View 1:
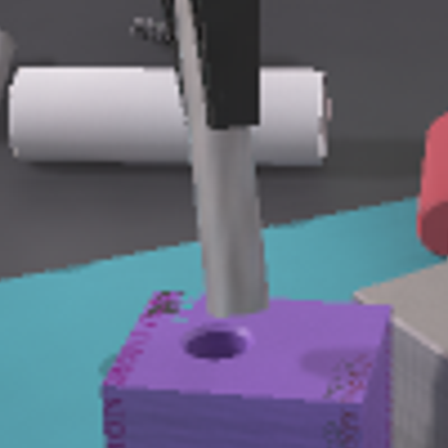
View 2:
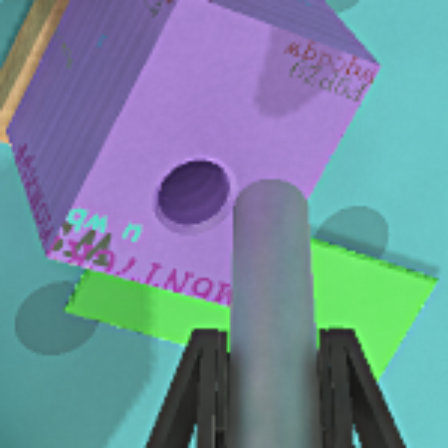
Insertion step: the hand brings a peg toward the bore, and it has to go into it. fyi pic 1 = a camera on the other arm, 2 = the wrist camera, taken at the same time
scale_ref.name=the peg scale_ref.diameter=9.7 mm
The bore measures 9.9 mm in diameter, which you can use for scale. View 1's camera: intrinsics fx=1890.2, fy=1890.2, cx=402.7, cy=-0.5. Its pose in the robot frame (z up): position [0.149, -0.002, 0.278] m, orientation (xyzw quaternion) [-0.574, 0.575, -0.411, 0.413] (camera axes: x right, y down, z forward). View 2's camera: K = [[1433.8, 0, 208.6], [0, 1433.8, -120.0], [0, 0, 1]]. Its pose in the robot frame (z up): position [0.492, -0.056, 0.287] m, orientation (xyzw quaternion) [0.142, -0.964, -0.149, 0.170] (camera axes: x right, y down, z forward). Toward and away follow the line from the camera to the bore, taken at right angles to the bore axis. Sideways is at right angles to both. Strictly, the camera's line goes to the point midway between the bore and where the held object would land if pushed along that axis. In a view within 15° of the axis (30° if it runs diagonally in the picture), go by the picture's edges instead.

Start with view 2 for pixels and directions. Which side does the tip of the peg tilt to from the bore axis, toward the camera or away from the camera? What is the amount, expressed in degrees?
8° away

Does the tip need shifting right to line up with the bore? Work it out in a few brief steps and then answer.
Tip at (271, 211), bore at (196, 196)
Gap along the axis ≈ 8.8 mm
Pushed straight in, it lands at (249, 175)
Its miss has a component of 57.0 px right
Scale that way ≈ 7.58 px/mm
Offset = 57.0 / 7.58 = 7.5 mm
Answer: no

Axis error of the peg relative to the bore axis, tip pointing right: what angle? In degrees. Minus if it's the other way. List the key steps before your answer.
Tip at (271, 211)
30 mm back along its center line: (273, 367)
If it were straight, that would be at (360, 361)
The difference has a component of 78.8 px left
At about 9.28 px/mm, that's 78.8 / 9.28 = 8.5 mm
Its rear end leans asin(8.5 / 30) = 16° that way, so its tip points right
Answer: 16
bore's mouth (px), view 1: (217, 341)
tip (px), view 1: (238, 310)
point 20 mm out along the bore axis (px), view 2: (242, 285)
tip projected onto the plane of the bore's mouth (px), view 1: (240, 361)

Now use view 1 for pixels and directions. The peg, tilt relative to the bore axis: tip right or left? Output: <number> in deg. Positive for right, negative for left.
4

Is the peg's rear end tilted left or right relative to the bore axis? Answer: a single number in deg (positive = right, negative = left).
-4
